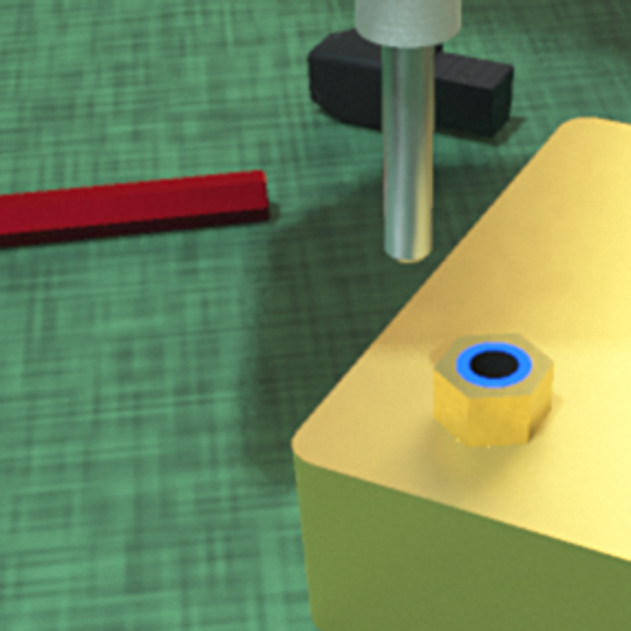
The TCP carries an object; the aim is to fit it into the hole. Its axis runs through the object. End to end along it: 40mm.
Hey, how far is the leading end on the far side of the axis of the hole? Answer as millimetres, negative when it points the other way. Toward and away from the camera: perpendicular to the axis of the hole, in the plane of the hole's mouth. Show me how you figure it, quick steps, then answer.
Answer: Leading end at [408, 254], hole at [493, 364]
Gap along the axis ≈ 7.4 mm
Pushed straight in, it lands at [409, 332]
Its miss has a component of 32.8 px to the far side
Scale that way ≈ 6.49 px/mm
Offset = 32.8 / 6.49 = 5.1 mm
=> 5.1

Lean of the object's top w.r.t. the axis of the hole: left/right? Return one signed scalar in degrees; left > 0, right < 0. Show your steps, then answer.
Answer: Leading end at [408, 254]
10 mm back along its center line: [408, 134]
If it were straight, that would be at [405, 135]
The difference has a component of 2.5 px right
At about 12.44 px/mm, that's 2.5 / 12.44 = 0.2 mm
Its top leans asin(0.2 / 10) = 1° that way, so its leading end points left
=> -1

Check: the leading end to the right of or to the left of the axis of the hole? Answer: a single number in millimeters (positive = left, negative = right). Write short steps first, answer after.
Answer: Leading end at [408, 254], hole at [493, 364]
Gap along the axis ≈ 7.4 mm
Pushed straight in, it lands at [409, 332]
Its miss has a component of 84.3 px left
Scale that way ≈ 11.15 px/mm
Offset = 84.3 / 11.15 = 7.6 mm
=> 7.6

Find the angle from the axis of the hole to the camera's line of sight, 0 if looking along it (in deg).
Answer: 56
